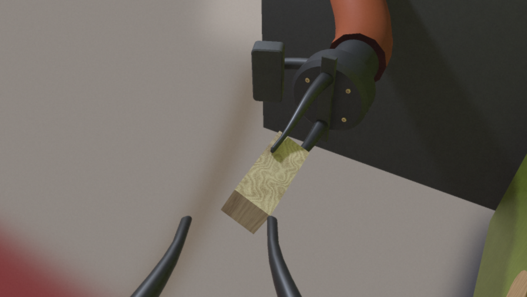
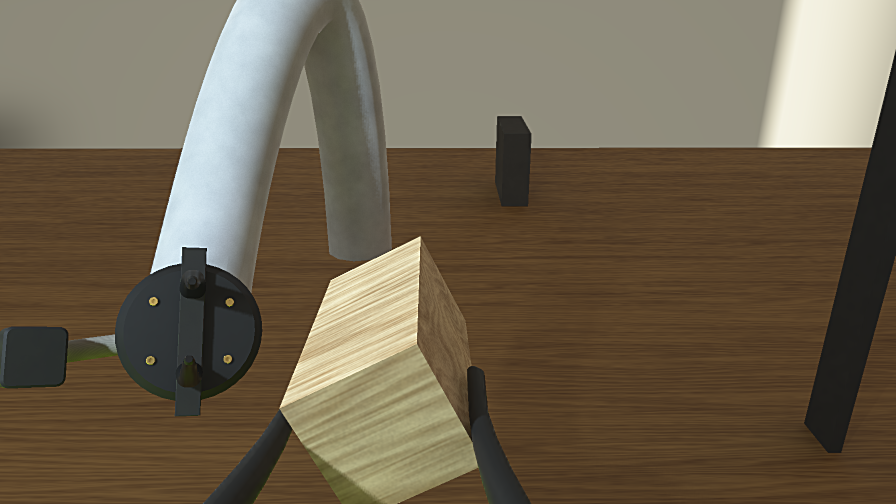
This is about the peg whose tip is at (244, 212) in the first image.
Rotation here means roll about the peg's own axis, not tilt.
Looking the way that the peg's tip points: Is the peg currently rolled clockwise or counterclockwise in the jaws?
Counterclockwise
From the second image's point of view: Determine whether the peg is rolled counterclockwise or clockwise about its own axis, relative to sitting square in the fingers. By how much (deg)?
Counterclockwise, 26 degrees
